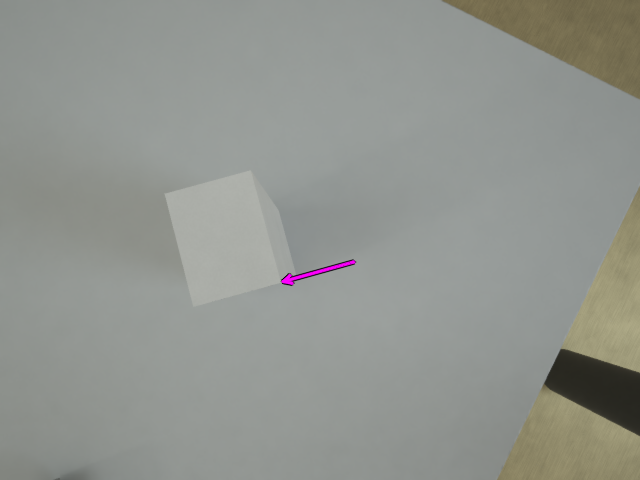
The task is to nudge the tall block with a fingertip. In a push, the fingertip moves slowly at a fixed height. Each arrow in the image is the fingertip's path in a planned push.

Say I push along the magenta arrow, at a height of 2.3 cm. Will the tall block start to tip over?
No.
